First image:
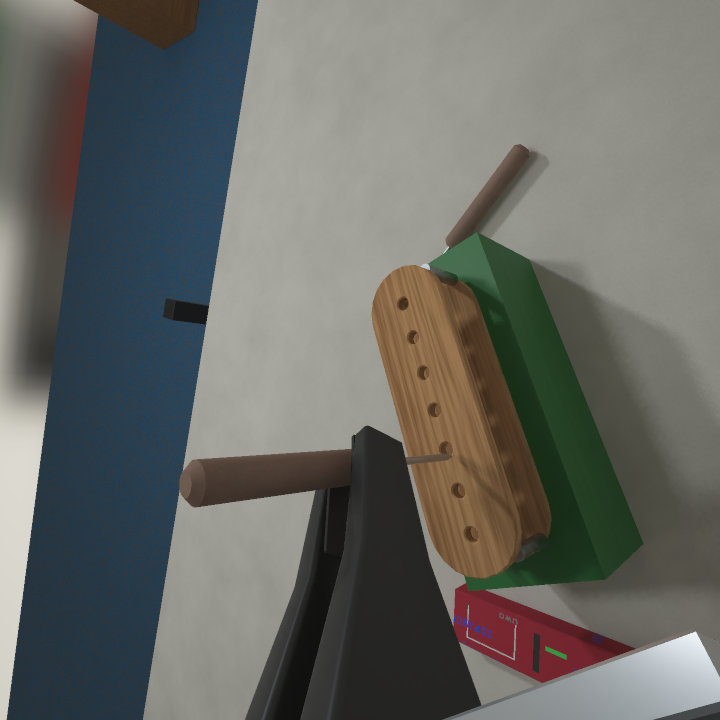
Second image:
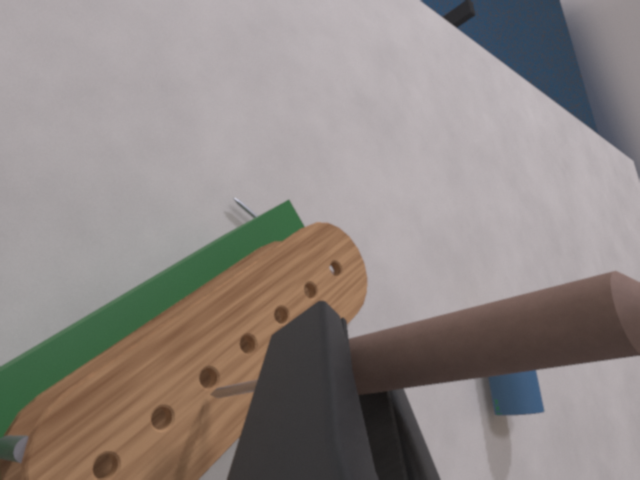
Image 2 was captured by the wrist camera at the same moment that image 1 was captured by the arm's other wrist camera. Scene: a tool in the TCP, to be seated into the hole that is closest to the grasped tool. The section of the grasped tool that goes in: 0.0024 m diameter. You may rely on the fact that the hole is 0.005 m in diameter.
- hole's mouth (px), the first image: (446,449)
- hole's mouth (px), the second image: (209,377)

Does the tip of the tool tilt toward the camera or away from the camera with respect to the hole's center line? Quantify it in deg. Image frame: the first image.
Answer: 2° toward

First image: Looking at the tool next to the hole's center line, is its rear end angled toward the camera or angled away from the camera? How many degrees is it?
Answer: 2° away
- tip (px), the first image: (452,456)
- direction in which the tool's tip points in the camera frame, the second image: [-0.67, 0.31, 0.67]

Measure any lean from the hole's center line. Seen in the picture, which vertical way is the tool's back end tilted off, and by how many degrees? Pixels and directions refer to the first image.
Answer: Up, 2°

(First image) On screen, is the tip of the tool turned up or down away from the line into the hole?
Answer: down
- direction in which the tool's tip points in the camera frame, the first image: [0.71, 0.08, 0.70]
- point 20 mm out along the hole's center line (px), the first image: (411,454)
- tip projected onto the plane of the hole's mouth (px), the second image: (206,394)
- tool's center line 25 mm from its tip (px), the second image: (272,382)

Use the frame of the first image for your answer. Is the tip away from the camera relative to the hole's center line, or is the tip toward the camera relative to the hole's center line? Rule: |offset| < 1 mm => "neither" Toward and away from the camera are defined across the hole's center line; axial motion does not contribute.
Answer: toward

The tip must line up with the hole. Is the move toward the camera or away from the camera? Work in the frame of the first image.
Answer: away
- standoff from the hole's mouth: 2 mm
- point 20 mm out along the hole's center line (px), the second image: (255,371)
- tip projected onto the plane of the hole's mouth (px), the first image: (455,455)
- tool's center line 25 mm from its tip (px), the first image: (405,461)
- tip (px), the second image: (210,394)

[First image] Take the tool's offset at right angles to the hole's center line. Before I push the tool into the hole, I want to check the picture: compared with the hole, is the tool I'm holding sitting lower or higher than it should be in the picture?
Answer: lower

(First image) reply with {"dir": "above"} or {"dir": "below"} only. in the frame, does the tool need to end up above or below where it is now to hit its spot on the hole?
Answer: {"dir": "above"}

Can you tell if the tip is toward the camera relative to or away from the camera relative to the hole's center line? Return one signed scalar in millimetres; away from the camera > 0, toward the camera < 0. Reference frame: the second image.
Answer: -1

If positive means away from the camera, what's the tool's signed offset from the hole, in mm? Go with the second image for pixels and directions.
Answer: -1 mm
